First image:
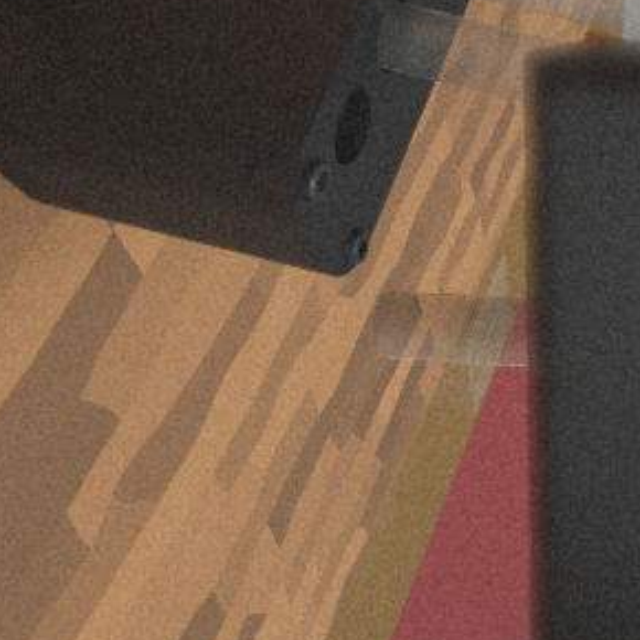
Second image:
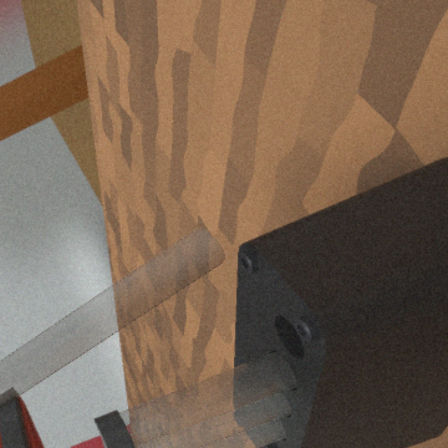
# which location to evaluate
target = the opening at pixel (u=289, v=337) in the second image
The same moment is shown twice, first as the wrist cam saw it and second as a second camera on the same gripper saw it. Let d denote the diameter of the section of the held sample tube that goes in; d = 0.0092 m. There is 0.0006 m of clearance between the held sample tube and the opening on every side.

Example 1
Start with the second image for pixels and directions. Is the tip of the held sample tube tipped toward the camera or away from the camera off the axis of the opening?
toward

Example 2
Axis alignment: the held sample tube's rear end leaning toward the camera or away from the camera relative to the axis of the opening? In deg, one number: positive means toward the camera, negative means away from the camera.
-3.2

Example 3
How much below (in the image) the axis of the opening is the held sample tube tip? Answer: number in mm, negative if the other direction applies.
-24.8

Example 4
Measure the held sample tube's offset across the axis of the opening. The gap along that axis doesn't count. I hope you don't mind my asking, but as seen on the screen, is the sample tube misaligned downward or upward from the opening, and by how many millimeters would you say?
Upward, 24.8 mm

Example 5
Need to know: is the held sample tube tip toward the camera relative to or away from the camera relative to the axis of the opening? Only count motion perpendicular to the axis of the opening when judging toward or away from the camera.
toward

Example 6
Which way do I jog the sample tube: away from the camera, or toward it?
away

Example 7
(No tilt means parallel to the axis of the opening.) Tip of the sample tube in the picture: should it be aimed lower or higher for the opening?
lower

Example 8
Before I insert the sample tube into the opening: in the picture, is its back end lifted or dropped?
Dropped
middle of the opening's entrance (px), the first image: (353, 126)
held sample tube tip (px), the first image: (385, 323)
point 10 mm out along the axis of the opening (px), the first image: (428, 145)
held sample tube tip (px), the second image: (212, 243)
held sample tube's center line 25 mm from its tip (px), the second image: (111, 310)
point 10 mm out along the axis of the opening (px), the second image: (243, 354)
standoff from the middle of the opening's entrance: 7.9 mm
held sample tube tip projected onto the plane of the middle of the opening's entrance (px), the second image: (249, 227)
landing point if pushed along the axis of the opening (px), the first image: (329, 309)

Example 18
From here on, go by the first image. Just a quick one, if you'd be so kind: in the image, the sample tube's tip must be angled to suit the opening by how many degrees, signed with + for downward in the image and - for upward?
-10.6°

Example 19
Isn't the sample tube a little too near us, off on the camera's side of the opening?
No

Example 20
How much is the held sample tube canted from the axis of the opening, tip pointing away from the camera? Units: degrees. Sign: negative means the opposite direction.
4.2

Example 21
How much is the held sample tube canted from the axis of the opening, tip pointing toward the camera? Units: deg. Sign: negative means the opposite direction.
-4.2
